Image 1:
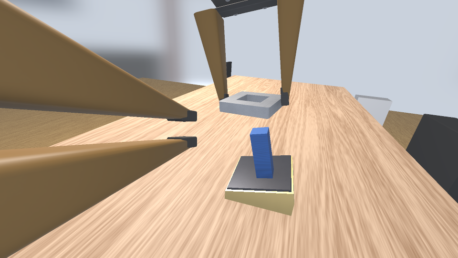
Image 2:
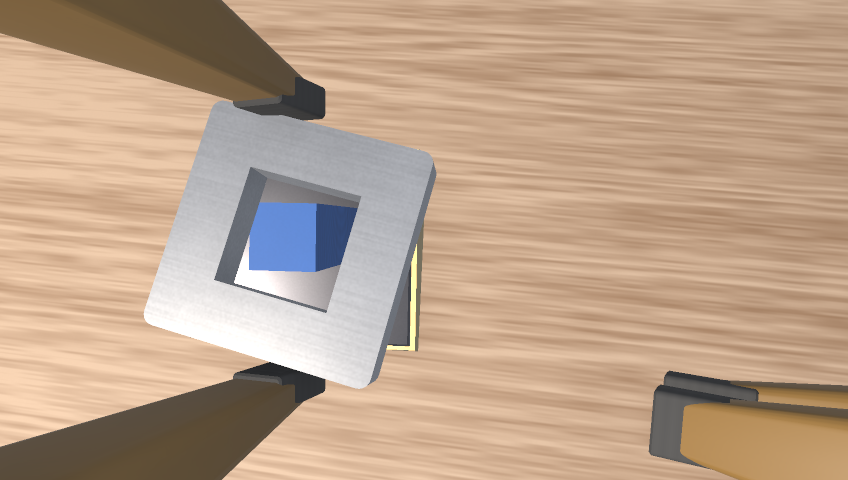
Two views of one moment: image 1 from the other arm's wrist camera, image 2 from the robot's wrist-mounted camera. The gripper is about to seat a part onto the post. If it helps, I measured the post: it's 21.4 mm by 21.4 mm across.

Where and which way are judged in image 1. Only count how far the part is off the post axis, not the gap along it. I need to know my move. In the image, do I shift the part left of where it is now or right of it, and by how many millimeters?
Right of it, 4 mm
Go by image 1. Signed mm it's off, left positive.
4 mm
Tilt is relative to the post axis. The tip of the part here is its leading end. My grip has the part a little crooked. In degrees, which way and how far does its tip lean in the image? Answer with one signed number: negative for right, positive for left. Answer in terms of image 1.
9°
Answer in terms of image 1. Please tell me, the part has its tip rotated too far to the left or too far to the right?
Too far to the left.
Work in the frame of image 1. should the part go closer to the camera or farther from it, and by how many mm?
farther from the camera, 17 mm
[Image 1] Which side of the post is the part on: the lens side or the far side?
the lens side
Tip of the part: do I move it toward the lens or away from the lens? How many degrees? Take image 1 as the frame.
Toward the lens, 2°
